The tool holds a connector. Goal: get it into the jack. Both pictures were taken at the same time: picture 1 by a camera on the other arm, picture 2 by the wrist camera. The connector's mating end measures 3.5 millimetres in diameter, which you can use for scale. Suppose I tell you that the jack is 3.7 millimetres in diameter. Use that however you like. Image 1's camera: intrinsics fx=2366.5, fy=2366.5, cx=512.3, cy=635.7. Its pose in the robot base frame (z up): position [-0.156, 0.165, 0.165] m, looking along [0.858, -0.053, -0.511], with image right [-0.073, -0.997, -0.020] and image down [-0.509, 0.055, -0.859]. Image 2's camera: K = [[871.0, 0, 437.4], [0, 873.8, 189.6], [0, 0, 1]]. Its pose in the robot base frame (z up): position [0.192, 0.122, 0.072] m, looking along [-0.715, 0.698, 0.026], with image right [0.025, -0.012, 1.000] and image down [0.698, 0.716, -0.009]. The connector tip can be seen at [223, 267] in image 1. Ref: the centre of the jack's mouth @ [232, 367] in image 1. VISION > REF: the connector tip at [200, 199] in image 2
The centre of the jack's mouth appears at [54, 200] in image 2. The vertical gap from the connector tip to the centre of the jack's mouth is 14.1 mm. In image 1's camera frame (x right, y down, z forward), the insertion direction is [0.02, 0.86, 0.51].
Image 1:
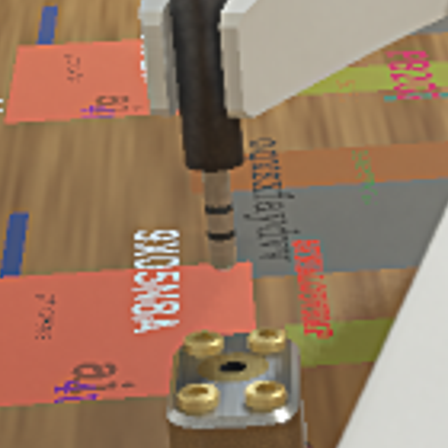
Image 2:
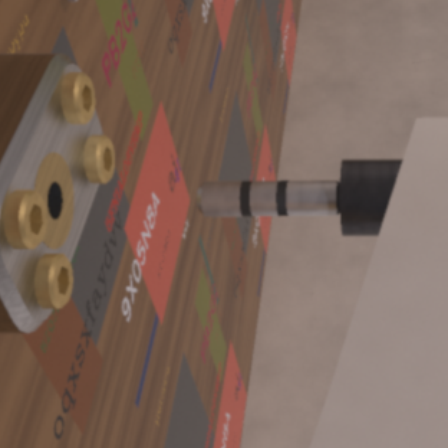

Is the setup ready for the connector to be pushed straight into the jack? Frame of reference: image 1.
Yes. It's lined up and straight, so guide it straight in.
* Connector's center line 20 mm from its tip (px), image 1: [210, 115]
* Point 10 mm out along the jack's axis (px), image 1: [226, 296]
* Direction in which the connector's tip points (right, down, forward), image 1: [0.02, 0.86, 0.51]
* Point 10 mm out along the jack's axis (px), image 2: [157, 199]
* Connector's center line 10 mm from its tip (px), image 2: [302, 198]
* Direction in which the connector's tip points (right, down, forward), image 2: [-1.00, 0.01, -0.02]
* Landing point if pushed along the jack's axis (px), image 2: [54, 200]
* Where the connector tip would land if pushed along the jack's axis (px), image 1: [232, 367]
